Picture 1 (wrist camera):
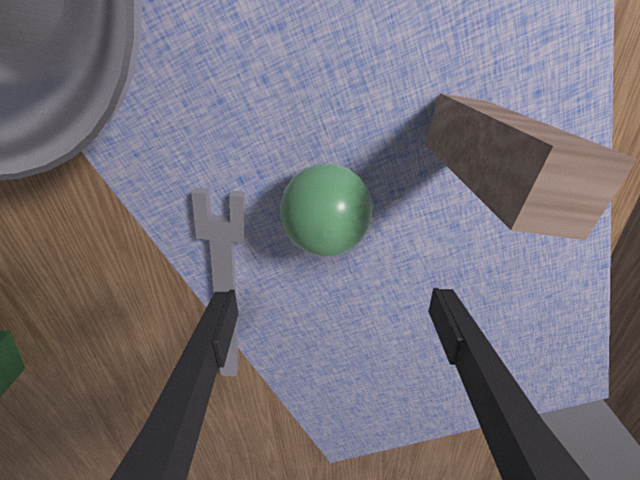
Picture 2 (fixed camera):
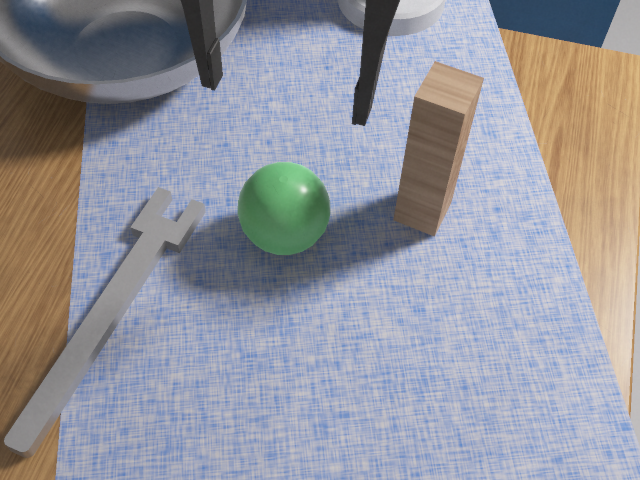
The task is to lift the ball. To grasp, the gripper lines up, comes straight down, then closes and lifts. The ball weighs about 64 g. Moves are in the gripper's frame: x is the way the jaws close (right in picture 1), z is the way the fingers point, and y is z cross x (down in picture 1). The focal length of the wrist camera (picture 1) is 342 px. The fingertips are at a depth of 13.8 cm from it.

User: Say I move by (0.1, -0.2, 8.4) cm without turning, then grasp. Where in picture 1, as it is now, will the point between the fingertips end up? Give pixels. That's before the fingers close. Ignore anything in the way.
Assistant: (328, 207)

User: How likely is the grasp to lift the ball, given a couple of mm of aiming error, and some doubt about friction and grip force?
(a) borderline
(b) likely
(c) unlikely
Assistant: a

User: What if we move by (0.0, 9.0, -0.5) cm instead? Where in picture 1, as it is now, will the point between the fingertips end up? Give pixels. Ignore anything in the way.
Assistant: (331, 437)

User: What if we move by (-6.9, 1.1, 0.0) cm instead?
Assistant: (169, 321)
